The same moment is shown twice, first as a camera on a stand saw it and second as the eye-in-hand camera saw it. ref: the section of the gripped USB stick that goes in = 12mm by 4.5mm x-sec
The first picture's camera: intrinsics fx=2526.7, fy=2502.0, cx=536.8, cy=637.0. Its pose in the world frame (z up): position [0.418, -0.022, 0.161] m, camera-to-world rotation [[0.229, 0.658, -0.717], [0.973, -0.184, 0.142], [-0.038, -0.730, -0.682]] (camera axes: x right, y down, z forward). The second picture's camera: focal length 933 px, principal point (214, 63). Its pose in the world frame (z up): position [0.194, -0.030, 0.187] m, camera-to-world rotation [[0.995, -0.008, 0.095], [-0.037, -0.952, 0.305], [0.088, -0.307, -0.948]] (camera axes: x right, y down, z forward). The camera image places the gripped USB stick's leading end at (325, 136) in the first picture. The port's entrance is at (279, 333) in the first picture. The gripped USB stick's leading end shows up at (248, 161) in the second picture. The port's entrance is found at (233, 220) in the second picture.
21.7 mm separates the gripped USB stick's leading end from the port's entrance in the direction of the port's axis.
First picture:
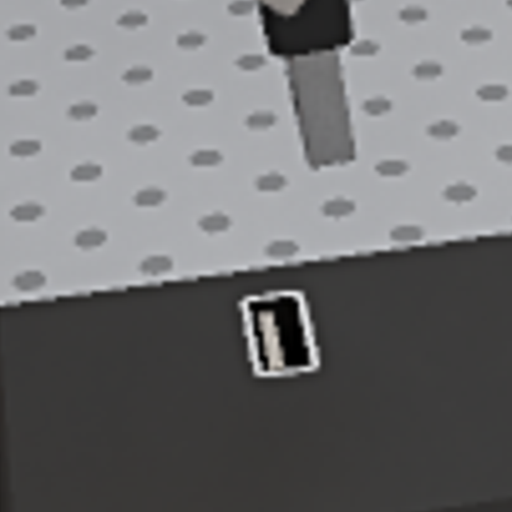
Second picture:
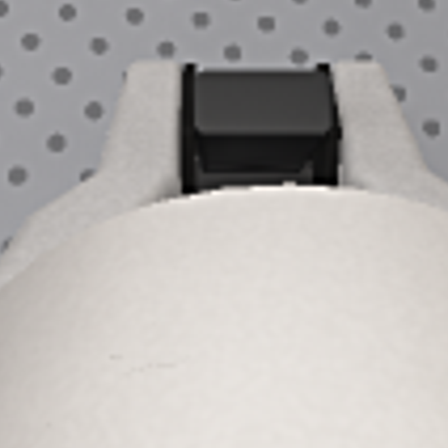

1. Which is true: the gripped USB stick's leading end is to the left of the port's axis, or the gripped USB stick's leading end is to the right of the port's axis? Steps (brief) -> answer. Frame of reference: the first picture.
Tip at (325, 136), port at (279, 333)
Gap along the axis ≈ 21.7 mm
Pushed straight in, it lands at (346, 324)
Its miss has a component of 67.5 px right
Scale that way ≈ 10.13 px/mm
Offset = 67.5 / 10.13 = 6.7 mm
Answer: Right

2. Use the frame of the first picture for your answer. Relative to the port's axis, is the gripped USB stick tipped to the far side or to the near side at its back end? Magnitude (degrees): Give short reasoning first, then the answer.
If it were straight, the gripped USB stick would be seen about 59° from end-on
It's seen about 63° from end-on
Its back end leans 63 - 59 = 4° to the far side, so its tip points to the near side
Answer: Far side, 4°

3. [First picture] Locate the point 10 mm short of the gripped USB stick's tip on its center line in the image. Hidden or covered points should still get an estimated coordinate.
(307, 38)

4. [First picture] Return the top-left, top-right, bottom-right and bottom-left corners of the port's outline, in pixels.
(247, 301), (296, 295), (312, 366), (262, 373)

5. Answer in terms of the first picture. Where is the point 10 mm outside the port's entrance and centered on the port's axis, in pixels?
(268, 249)

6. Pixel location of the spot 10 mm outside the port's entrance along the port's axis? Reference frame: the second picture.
(239, 212)

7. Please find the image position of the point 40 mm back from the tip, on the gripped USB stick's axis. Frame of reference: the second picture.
(259, 113)

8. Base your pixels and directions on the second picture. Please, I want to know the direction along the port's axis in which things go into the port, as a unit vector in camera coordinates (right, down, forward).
[-0.09, 0.31, 0.95]

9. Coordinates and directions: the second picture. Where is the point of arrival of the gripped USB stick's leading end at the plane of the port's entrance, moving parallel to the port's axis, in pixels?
(234, 184)

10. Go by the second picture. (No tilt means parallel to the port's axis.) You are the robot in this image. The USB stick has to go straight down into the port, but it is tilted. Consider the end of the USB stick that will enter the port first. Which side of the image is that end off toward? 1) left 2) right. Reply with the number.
2

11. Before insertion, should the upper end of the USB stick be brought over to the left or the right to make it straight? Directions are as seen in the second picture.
right

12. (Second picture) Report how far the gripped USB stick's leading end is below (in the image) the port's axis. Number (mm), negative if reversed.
-6.7

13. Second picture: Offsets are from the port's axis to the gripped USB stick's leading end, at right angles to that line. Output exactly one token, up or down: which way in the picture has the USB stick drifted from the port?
up

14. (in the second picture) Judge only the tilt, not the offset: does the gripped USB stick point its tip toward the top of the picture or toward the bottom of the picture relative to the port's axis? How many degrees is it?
Up, 3°

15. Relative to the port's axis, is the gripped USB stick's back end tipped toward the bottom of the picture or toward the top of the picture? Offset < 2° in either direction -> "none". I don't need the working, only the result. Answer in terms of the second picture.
Down
